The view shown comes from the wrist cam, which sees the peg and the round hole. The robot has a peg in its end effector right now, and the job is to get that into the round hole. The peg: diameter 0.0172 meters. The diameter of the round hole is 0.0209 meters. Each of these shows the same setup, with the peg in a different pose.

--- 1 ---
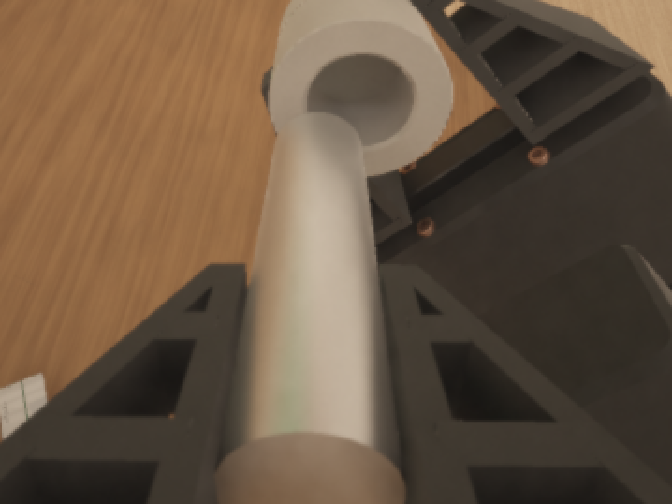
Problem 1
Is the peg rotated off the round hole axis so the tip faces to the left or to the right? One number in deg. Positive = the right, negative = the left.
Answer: 0
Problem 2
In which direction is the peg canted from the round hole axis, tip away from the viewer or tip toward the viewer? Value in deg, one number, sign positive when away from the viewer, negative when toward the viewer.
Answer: +5
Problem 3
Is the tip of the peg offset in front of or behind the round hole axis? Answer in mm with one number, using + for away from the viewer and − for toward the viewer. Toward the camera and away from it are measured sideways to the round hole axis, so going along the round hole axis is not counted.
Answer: +7.4

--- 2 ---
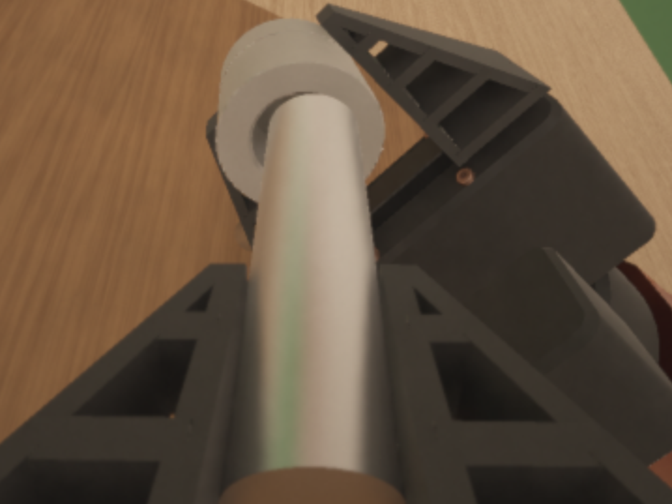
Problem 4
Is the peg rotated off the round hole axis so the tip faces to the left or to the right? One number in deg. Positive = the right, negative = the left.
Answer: +10
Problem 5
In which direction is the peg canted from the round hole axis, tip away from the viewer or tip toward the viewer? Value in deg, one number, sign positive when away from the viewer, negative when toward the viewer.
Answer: -6
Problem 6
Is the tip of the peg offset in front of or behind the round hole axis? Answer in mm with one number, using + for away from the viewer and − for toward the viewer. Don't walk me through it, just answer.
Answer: -5.9

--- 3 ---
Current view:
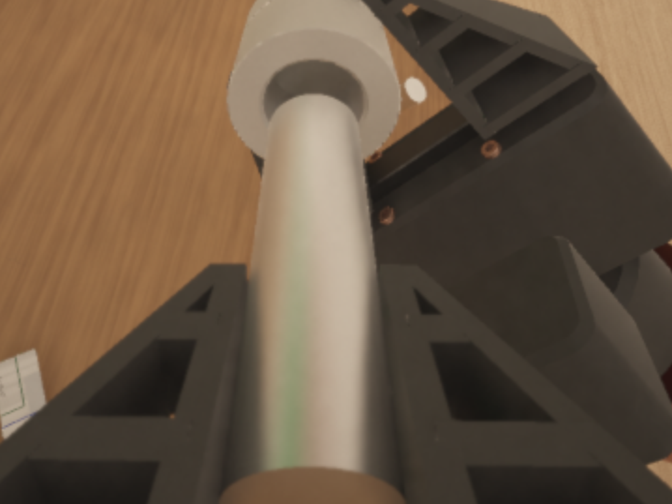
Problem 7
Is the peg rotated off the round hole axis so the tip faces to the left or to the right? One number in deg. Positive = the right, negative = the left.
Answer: 0
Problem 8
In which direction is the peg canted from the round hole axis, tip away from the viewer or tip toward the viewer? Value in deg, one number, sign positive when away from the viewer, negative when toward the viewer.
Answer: 0
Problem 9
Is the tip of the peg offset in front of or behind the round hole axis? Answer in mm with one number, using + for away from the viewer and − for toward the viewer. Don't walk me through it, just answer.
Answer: 0.0

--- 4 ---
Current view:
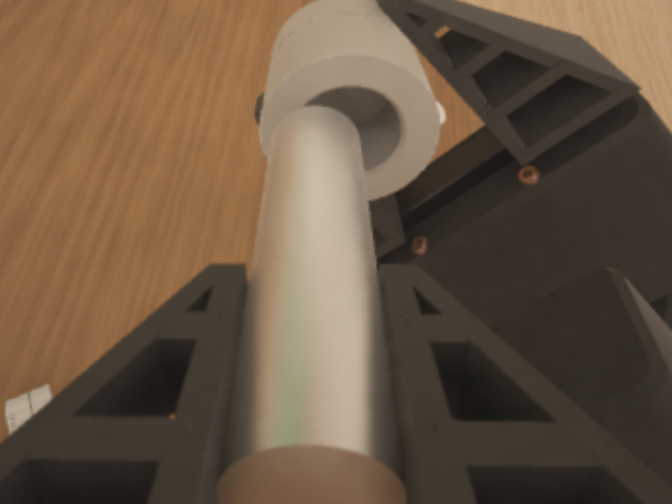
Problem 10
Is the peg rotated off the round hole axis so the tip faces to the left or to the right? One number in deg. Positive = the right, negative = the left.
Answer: 0
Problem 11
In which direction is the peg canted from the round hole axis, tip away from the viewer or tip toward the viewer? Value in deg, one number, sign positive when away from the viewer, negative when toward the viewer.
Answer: +2

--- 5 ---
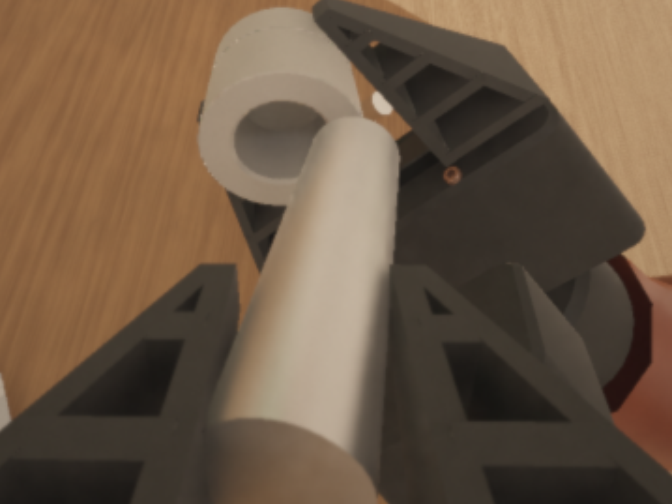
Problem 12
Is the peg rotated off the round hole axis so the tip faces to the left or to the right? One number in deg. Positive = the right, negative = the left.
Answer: +13
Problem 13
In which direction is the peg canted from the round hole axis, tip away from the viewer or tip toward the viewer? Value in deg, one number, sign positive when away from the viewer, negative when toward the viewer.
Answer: +10
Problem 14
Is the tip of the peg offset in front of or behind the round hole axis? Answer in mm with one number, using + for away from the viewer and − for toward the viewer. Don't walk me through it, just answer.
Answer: -2.6

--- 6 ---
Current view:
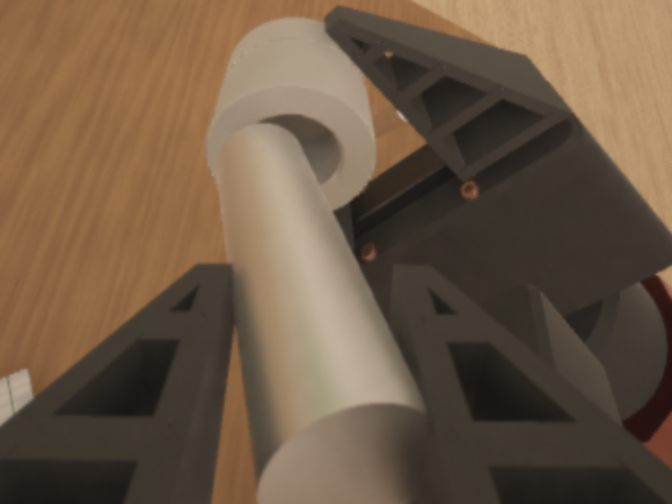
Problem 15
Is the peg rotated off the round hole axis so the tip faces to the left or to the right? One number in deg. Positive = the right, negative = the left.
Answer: -13
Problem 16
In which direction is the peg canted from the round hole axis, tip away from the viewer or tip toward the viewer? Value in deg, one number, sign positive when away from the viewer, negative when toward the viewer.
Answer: +13
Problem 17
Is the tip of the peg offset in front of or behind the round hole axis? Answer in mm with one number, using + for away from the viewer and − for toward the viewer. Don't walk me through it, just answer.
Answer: -3.0

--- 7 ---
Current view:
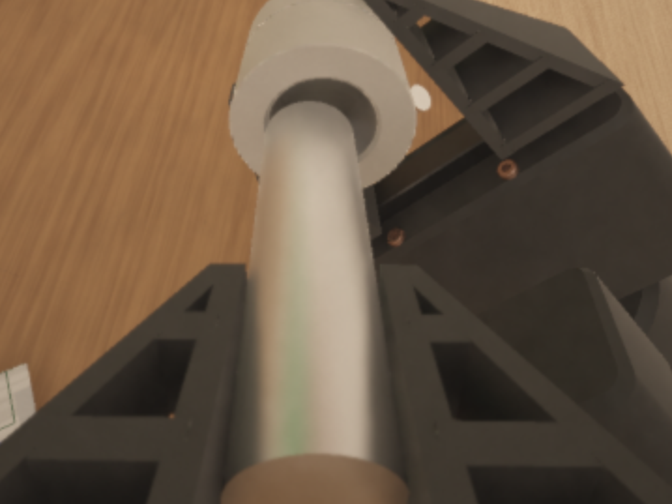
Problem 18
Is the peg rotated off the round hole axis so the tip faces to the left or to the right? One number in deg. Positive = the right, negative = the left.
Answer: -1
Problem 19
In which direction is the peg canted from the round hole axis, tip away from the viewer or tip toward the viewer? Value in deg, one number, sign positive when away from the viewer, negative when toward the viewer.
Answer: +3
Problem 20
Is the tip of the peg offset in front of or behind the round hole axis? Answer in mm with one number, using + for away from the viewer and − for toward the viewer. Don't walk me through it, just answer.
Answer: +2.4

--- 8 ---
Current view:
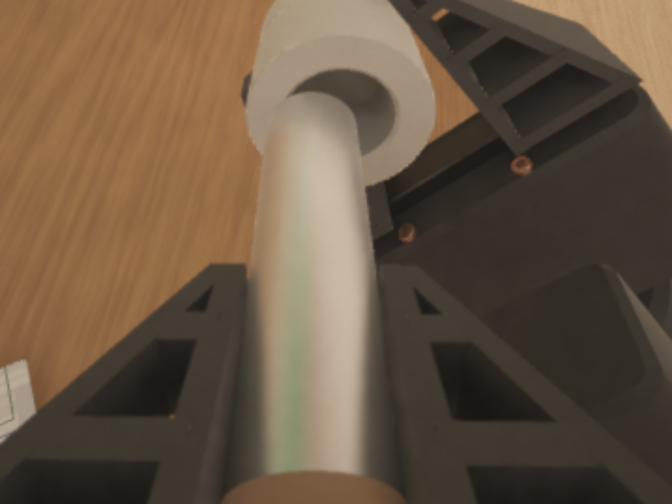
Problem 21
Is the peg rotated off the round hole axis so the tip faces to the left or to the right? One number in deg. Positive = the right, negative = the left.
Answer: 0
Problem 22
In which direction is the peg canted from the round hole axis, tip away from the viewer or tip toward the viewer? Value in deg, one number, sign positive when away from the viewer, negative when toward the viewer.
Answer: -1
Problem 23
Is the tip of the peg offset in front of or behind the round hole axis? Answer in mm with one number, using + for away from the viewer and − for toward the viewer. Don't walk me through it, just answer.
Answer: +1.9
